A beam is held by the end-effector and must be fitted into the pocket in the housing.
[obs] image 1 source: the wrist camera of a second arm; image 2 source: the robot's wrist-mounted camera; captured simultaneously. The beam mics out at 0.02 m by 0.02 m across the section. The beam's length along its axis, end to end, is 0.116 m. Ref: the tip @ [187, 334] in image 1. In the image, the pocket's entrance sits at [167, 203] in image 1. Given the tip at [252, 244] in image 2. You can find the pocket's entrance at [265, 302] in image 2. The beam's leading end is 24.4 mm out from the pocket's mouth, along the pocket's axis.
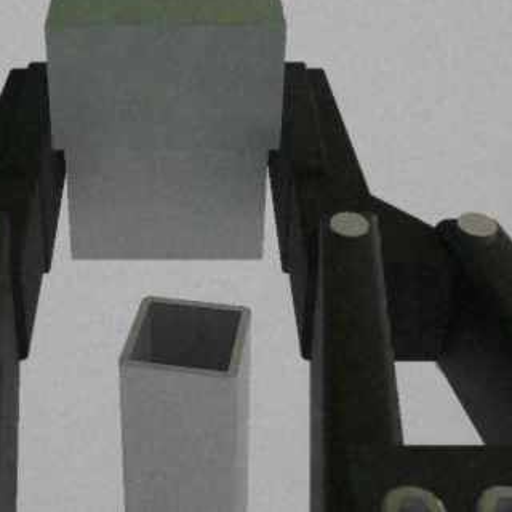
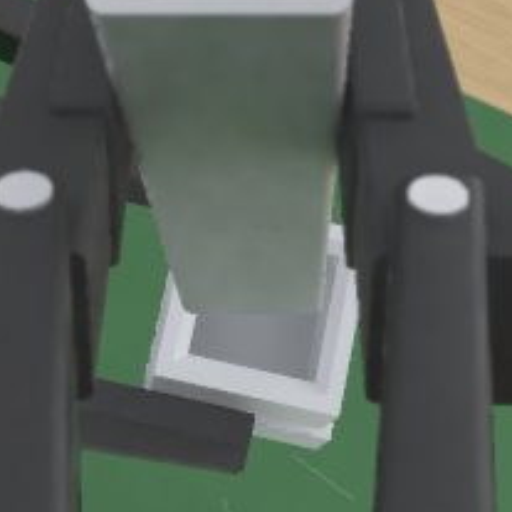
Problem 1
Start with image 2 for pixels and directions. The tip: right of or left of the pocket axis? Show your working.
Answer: Tip at [252, 244], pocket at [265, 302]
Gap along the axis ≈ 24.4 mm
Pushed straight in, it lands at [240, 275]
Its miss has a component of 25.4 px left
Scale that way ≈ 6.32 px/mm
Offset = 25.4 / 6.32 = 4.0 mm
So: Left

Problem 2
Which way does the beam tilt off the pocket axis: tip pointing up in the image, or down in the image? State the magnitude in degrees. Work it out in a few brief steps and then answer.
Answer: Tip at [252, 244]
50 mm back along its center line: [243, 142]
If it were straight, that would be at [287, 157]
The difference has a component of 14.4 px up in the image
At about 8.48 px/mm, that's 14.4 / 8.48 = 1.7 mm
Its rear end leans asin(1.7 / 50) = 2° that way, so its tip points down in the image
So: 2 deg down

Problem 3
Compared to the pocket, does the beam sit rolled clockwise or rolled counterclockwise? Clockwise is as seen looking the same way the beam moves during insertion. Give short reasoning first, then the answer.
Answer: Across its tip, its midline runs from [183, 244] to [322, 244]
Matched to the pocket, that would run from [184, 230] to [320, 258]
So it's rolled about 11° counterclockwise
So: Counterclockwise

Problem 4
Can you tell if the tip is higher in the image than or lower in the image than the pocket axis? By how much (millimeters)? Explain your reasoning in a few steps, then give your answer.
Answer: Tip at [252, 244], pocket at [265, 302]
Gap along the axis ≈ 24.4 mm
Pushed straight in, it lands at [240, 275]
Its miss has a component of 26.9 px up in the image
Scale that way ≈ 6.36 px/mm
Offset = 26.9 / 6.36 = 4.2 mm
So: 4.2 mm higher

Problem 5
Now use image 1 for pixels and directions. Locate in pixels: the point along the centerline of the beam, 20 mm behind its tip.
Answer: [188, 426]

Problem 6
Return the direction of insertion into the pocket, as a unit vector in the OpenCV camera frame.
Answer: [0.00, -0.88, -0.48]

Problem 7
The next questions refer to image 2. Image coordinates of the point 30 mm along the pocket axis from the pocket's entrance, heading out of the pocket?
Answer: [284, 266]

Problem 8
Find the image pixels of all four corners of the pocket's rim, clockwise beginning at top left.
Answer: [216, 225], [340, 253], [316, 381], [188, 352]

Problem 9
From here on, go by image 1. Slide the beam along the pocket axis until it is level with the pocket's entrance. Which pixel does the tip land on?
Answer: [187, 220]
